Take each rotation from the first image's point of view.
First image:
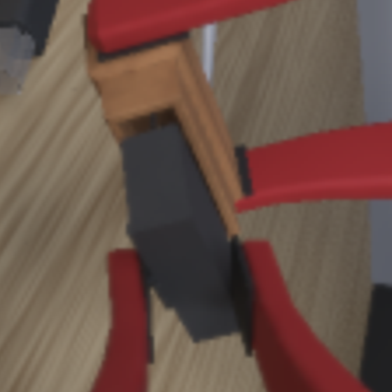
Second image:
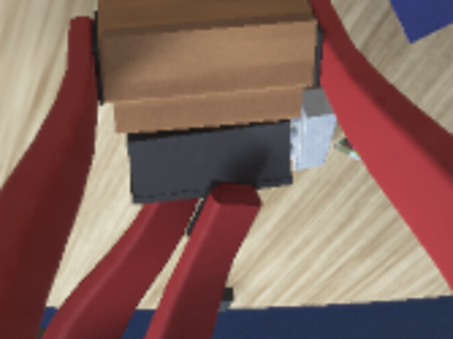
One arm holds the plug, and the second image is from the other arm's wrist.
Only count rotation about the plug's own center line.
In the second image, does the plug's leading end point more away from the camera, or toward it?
toward
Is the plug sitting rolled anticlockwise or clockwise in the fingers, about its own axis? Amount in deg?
18° anticlockwise
